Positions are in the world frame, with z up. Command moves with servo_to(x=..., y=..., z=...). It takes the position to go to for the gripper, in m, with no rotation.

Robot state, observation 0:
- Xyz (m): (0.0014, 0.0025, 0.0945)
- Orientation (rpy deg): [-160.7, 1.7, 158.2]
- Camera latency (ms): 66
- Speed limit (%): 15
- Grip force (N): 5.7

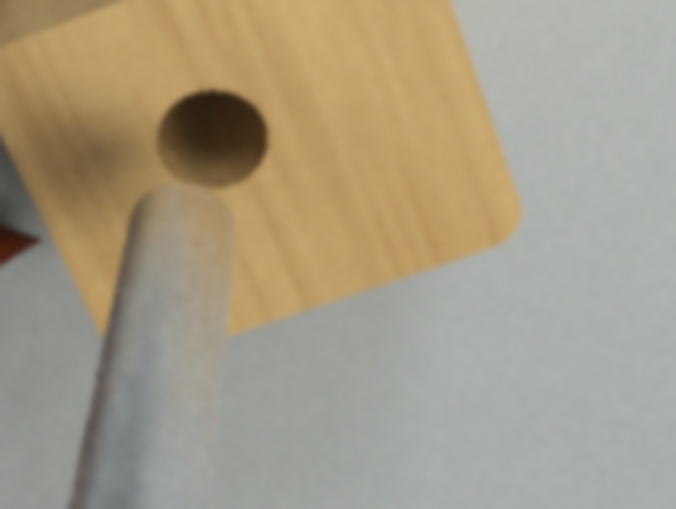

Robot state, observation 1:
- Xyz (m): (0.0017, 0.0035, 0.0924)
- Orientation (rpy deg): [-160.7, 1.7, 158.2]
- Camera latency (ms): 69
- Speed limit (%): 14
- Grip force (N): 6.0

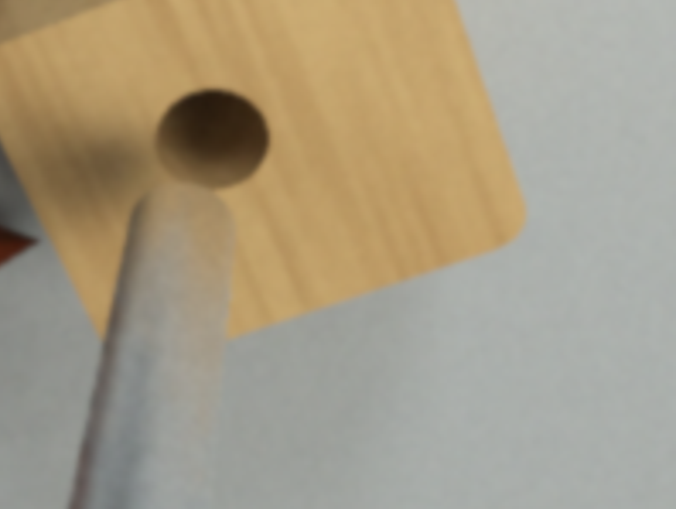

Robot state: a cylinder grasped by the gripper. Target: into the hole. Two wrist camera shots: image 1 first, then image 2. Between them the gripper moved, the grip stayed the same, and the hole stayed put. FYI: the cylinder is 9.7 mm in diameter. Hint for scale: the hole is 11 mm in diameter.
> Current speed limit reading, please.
14%
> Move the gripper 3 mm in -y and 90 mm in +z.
servo_to(x=0.0017, y=0.0005, z=0.1824)
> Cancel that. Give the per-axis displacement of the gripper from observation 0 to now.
(0.0003, 0.0010, -0.0021)
